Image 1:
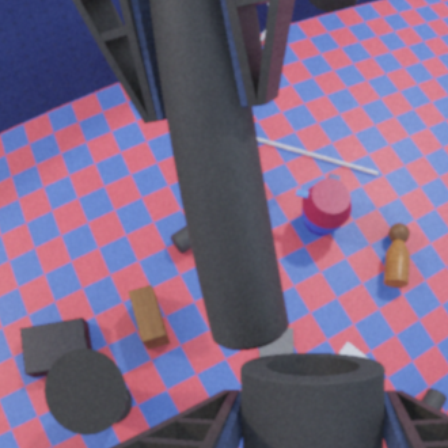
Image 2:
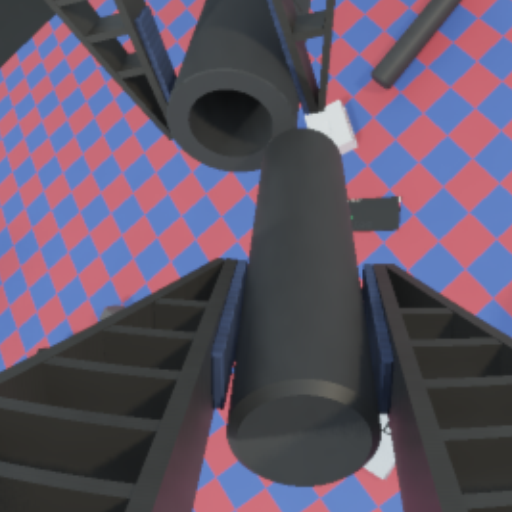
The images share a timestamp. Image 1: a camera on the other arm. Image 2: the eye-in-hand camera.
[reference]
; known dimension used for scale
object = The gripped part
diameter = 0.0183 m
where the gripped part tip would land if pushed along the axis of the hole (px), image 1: [251, 354]

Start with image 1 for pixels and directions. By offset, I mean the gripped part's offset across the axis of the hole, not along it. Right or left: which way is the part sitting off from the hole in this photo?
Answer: left

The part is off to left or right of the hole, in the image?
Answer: Left

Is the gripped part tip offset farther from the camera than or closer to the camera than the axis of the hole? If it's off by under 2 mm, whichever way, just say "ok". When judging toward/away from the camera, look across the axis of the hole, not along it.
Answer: farther

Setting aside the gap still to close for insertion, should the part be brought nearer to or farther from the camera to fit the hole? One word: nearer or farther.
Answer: nearer
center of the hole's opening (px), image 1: [312, 365]

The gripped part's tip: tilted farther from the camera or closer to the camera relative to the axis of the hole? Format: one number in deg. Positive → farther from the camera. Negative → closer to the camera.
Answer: 17.6

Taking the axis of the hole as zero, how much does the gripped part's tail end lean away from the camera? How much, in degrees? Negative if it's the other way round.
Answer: -17.6
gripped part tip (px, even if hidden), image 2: [302, 163]
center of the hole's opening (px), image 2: [230, 124]
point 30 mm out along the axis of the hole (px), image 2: [209, 218]
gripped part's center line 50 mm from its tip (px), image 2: [302, 276]
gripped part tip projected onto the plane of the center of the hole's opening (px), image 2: [303, 149]
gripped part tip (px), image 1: [251, 334]

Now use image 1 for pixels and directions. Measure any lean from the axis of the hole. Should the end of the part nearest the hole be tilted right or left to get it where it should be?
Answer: left

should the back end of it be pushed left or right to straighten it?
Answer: right
